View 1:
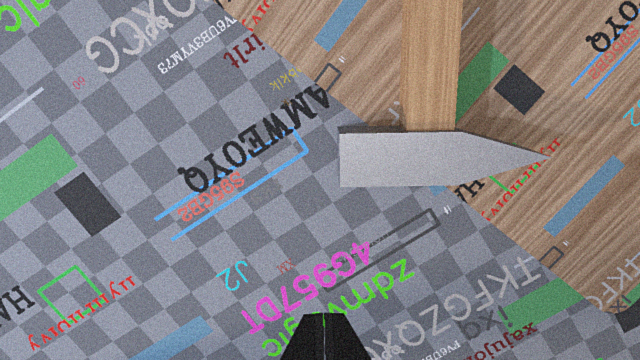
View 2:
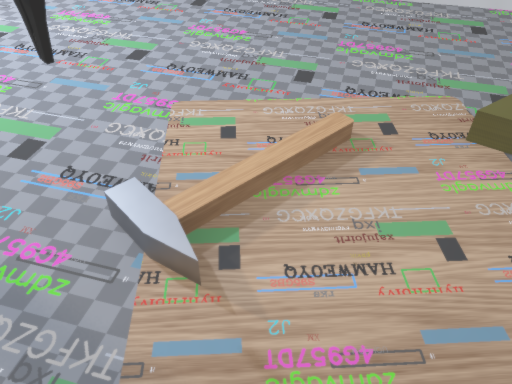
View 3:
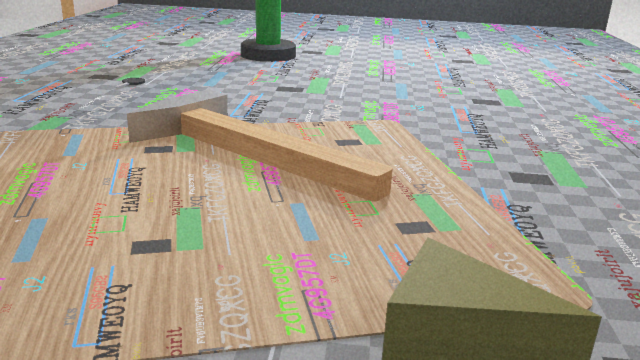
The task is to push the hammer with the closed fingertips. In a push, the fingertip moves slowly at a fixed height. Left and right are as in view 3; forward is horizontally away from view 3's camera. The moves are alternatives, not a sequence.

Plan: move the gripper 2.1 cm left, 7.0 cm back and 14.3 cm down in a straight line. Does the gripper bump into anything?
Yes.

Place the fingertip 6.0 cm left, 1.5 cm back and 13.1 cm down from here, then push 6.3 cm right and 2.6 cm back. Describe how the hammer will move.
It slides, and turns clockwise by about 15° (seen from above).

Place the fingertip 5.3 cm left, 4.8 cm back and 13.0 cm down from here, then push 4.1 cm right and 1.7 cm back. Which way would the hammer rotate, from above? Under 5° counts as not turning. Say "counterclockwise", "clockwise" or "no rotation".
no rotation
